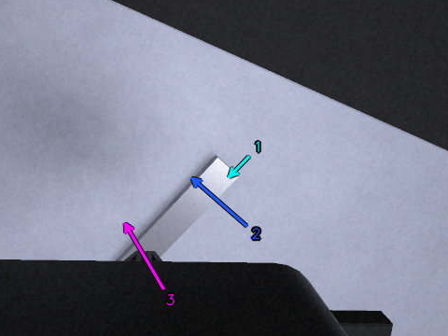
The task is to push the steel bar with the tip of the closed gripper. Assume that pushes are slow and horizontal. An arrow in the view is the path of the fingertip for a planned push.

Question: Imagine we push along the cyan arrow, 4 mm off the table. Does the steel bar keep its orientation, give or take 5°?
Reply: Yes.
